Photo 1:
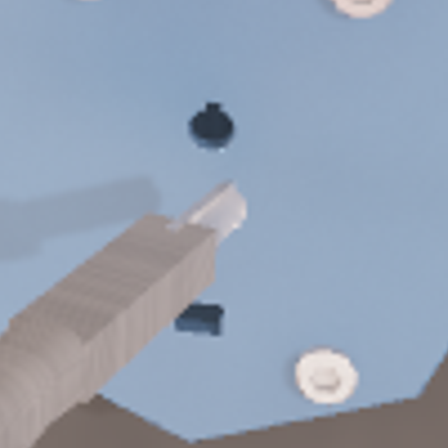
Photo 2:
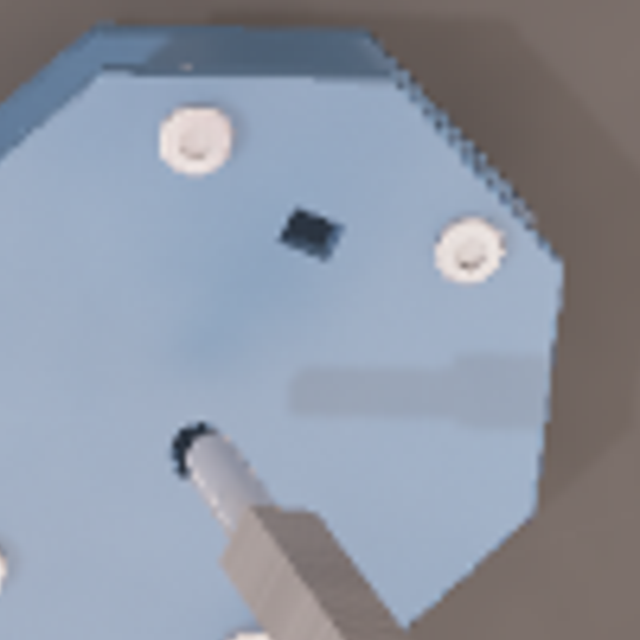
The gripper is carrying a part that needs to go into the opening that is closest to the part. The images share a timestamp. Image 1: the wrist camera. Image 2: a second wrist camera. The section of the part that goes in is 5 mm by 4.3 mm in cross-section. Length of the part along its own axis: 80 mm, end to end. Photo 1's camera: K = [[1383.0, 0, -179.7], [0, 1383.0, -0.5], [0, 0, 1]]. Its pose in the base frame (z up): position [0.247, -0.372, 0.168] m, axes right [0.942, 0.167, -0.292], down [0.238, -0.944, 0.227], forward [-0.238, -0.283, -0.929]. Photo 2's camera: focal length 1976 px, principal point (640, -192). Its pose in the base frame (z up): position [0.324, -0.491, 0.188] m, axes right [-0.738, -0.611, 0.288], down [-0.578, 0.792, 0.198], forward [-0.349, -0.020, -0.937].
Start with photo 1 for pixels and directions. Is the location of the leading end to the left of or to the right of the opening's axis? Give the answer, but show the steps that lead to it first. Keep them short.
Leading end at (228, 205), opening at (211, 129)
Gap along the axis ≈ 10.3 mm
Pushed straight in, it lands at (229, 172)
Its miss has a component of 21.2 px to the right
Scale that way ≈ 9.36 px/mm
Offset = 21.2 / 9.36 = 2.3 mm
Answer: Right

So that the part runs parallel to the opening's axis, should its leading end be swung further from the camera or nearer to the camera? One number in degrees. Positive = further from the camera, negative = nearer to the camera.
1

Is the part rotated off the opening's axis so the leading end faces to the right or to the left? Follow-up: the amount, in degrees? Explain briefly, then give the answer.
Leading end at (228, 205)
30 mm back along its center line: (100, 315)
If it were straight, that would be at (221, 335)
The difference has a component of 123.4 px to the left
At about 11.99 px/mm, that's 123.4 / 11.99 = 10.3 mm
Its tail end leans asin(10.3 / 30) = 20° that way, so its leading end points to the right
Answer: Right, 20°

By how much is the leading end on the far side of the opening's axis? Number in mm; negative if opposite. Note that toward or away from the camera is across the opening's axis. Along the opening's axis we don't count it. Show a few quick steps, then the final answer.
Photo 1: leading end at (228, 205), opening at (211, 129)
Photo 2: leading end at (208, 452), opening at (198, 448)
Let g be the gap along the axis, d the offset away from photo 1's camera, and s the offset to the right in photo 1
s ≈ 2.3 mm
In photo 1 it looks 7.7 mm out along the axis: 0.32 g + 0.95 d - 0.02 s = 7.7
In photo 2 it looks 0.5 mm out along the axis: 0.49 g - 0.72 d - 0.5 s = 0.5
Solving: g = 10.3 mm, d = 4.7 mm
Answer: 4.7

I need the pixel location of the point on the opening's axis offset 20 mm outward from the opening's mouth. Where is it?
(205, 194)

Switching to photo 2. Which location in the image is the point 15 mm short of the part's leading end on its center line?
(281, 555)

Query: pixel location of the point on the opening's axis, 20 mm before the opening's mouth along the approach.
(216, 568)

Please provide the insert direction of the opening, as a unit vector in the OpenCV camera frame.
[-0.29, -0.20, 0.94]

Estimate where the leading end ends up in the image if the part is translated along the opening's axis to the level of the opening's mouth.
(199, 396)
